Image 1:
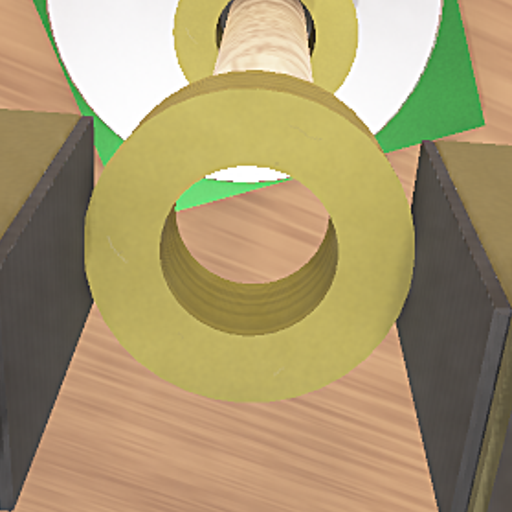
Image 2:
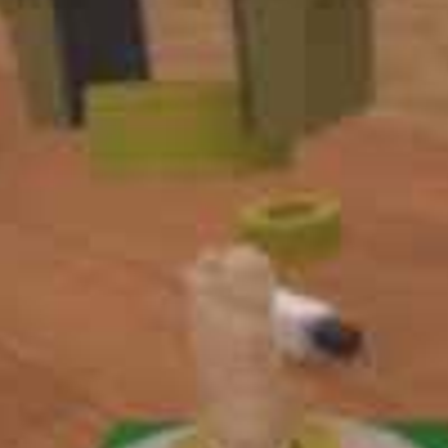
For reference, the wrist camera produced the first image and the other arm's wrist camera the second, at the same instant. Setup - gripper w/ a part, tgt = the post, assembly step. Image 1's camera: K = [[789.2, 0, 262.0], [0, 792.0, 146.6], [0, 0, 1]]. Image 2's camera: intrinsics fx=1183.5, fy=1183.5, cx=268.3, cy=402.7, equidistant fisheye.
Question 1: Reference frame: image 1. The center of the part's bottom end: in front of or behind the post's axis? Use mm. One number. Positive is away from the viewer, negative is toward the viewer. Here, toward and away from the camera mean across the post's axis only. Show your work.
Image 1: leading end at (252, 212), post at (260, 111)
Image 2: leading end at (191, 166), post at (226, 256)
Let g be the gap along the axis, d the offset away from image 1's camera, and s the offset to the right in image 1
s ≈ -0.2 mm
In image 1 it looks 12.8 mm out along the axis: 0.35 g + 0.94 d = 12.8
In image 2 it looks 16.6 mm out along the axis: 0.95 g - 0.26 d - 0.19 s = 16.6
Solving: g = 19.2 mm, d = 6.5 mm
Answer: +6.5

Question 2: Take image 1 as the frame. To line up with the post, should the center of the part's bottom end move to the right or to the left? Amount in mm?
Right, 0.2 mm

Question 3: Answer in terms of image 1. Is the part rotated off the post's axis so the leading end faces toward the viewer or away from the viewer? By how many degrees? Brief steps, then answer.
If it were straight, the part would be seen about 28° from end-on
It's seen about 18° from end-on
Its rear end leans 28 - 18 = 10° toward the viewer, so its leading end points away from the viewer
Answer: Away, 10 degrees
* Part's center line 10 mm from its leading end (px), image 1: (250, 239)
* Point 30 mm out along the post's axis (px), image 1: (254, 205)
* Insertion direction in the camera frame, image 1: [0.02, -0.39, 0.92]
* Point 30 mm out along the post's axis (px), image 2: (206, 98)
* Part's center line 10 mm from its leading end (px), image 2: (189, 109)
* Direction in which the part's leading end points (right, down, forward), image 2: [0.02, 0.95, 0.31]
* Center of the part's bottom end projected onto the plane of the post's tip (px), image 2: (205, 268)
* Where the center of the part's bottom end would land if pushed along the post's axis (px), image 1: (256, 152)
